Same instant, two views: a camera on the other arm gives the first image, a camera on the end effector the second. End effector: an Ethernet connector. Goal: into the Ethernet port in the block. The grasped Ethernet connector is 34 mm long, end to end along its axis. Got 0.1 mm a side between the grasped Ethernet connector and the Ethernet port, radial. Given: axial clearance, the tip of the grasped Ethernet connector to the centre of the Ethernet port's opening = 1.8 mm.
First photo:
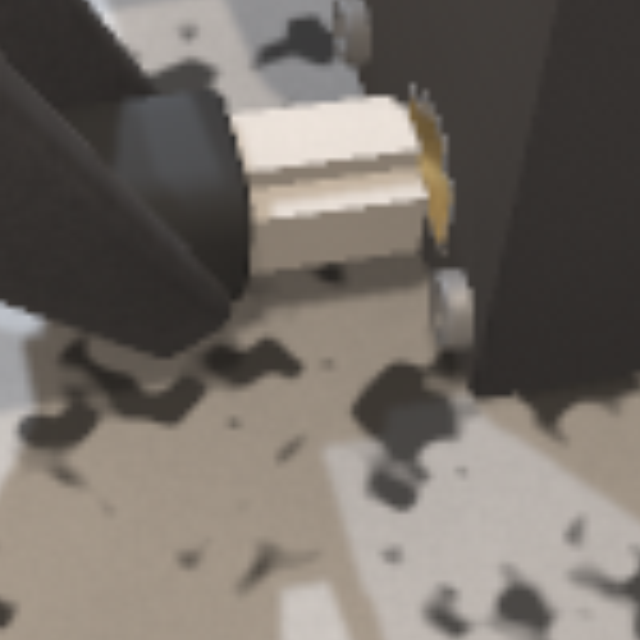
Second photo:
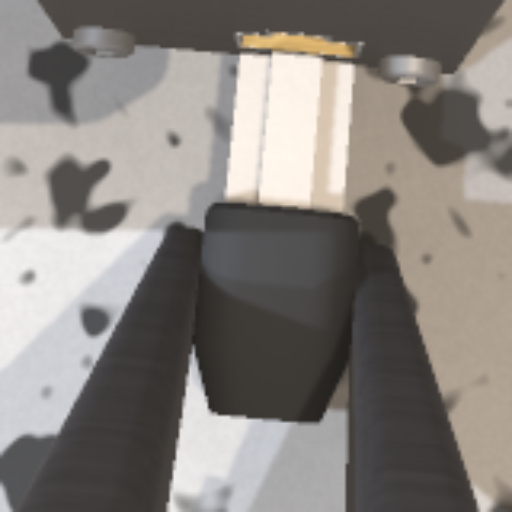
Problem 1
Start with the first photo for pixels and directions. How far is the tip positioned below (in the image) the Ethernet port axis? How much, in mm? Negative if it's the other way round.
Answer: 0
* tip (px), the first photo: (406, 171)
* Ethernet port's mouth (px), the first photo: (427, 169)
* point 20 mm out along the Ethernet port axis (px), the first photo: (192, 199)
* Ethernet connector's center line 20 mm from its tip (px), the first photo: (170, 202)
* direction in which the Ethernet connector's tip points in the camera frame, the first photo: [0.99, -0.11, 0.12]
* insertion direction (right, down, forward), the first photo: [0.99, -0.11, 0.12]
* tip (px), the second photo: (296, 62)
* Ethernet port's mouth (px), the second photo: (298, 45)
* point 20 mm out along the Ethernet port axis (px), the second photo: (280, 246)
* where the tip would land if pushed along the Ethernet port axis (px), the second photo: (298, 45)
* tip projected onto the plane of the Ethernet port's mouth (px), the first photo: (427, 169)
